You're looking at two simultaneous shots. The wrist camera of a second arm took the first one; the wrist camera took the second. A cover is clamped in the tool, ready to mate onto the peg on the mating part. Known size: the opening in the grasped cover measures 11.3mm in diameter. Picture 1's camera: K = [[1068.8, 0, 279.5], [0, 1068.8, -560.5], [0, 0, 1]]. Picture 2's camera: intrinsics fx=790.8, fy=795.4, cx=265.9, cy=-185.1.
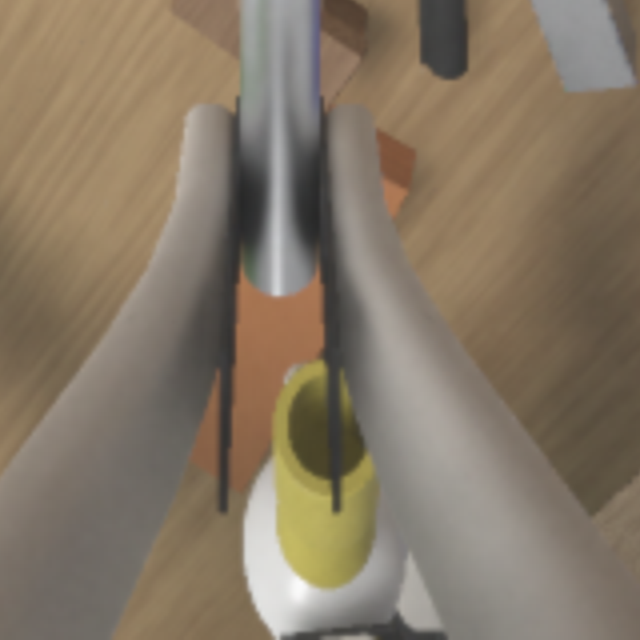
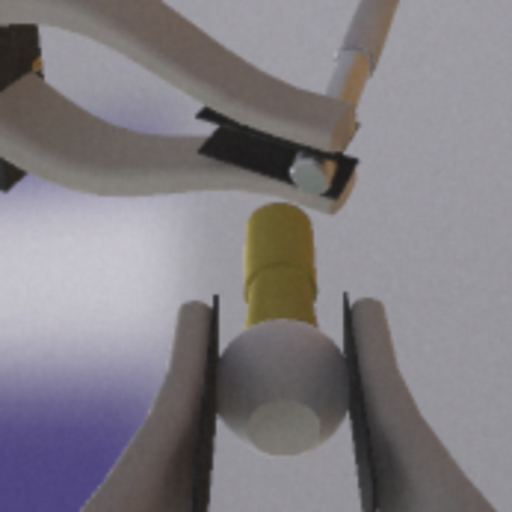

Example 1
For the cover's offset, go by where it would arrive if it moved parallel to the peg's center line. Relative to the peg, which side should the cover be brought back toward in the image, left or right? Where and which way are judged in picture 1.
Left
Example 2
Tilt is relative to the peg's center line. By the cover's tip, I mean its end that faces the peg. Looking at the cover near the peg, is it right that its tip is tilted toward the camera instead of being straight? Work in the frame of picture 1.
Yes
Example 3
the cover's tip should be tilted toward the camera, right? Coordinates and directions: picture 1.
no
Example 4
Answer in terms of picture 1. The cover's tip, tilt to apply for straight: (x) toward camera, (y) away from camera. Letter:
y
